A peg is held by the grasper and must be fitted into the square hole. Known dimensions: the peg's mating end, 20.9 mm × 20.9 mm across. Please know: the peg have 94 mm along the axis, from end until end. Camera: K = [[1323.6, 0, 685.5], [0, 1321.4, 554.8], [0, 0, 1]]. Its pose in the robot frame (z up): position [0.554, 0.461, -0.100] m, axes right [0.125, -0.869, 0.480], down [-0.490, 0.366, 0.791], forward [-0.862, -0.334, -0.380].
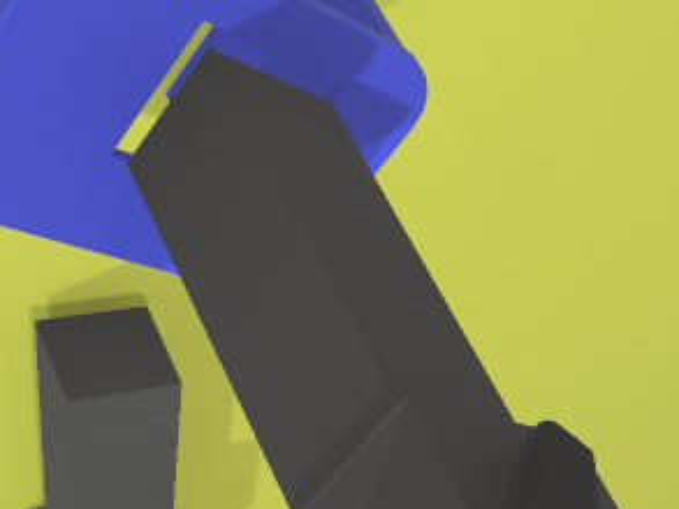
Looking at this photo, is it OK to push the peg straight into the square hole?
Yes. It's lined up and straight, so guide it straight in.

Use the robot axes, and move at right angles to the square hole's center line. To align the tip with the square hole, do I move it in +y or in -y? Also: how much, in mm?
-y, 0.5 mm

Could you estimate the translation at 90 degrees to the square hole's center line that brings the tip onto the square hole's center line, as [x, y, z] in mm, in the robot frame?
[0.8, -0.5, 0.0]

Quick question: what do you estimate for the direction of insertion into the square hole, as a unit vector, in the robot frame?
[0.00, 0.00, -1.00]

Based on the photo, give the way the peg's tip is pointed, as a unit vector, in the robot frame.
[0.00, 0.00, -1.00]
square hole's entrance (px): (230, 120)
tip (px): (231, 132)
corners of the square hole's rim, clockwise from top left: (203, 21), (344, 87), (254, 205), (110, 155)
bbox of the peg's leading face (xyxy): [126, 47, 332, 206]
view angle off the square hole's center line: 43.3 deg
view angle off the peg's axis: 43.8 deg
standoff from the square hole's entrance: 1.5 mm
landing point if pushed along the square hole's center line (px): (228, 125)
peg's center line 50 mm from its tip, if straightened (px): (369, 397)
